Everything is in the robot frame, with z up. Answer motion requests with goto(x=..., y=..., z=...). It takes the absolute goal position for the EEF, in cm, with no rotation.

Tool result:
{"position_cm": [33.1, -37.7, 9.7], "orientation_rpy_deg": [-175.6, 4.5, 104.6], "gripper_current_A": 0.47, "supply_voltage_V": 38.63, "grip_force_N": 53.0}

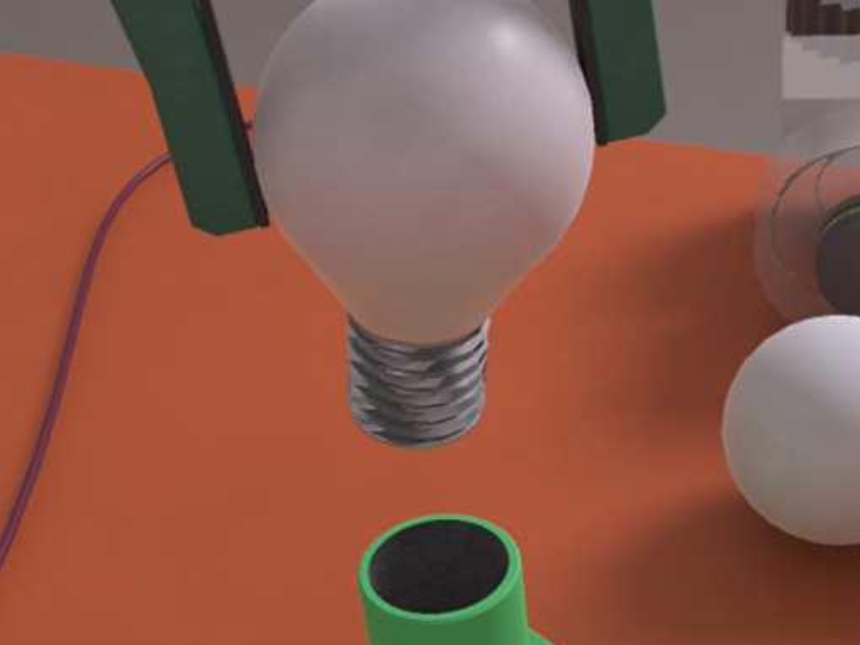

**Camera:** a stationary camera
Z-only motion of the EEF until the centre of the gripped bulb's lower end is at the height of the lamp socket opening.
goto(x=33.1, y=-37.7, z=7.3)
